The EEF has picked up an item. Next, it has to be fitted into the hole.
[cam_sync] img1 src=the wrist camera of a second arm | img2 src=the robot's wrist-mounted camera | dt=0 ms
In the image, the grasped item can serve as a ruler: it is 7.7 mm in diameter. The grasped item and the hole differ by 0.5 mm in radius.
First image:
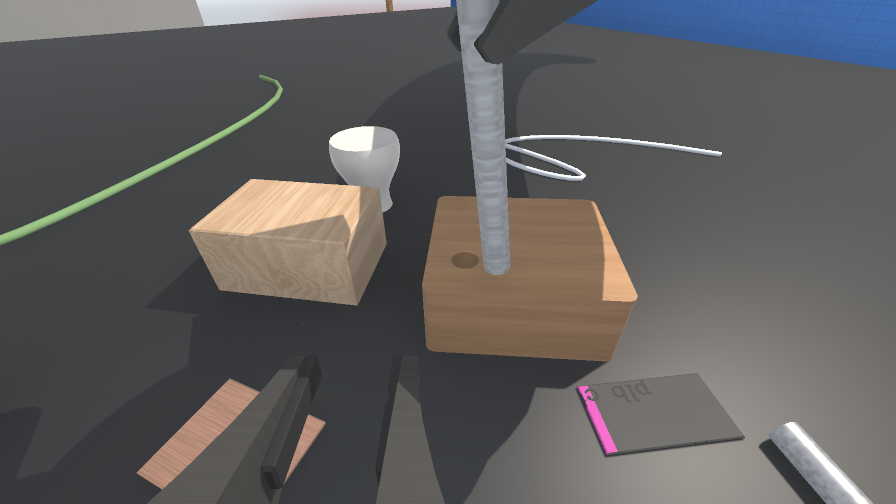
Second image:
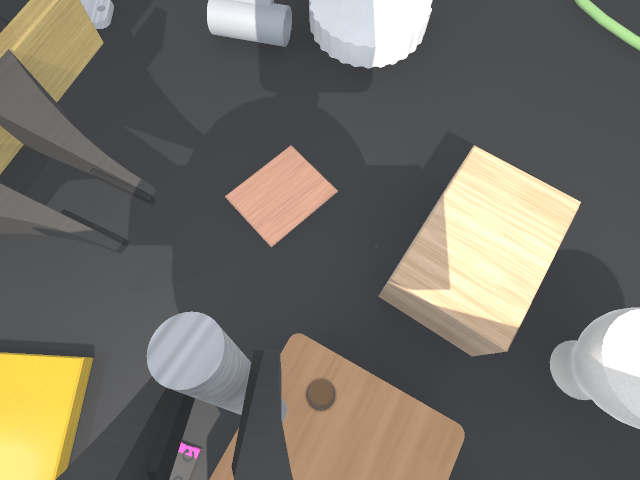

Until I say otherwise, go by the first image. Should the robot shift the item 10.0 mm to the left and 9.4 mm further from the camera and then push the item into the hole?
No. Tilt the item's tail end 7° to the right and 4° further from the camera, pivoting on its tip. Then make that move, and slide it straight in.
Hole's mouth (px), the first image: (465, 259)
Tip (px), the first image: (497, 265)
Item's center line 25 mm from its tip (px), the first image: (491, 194)
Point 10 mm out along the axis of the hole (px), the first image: (465, 234)
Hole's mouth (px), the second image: (320, 394)
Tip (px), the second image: (273, 410)
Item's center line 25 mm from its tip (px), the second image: (260, 401)
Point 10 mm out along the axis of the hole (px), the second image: (320, 396)
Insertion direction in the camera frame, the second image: [0.00, 0.33, 0.94]
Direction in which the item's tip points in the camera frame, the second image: [0.01, 0.46, 0.89]
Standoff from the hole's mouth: 5.9 mm
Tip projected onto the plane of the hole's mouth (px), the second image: (275, 408)
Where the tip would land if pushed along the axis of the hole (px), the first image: (495, 280)
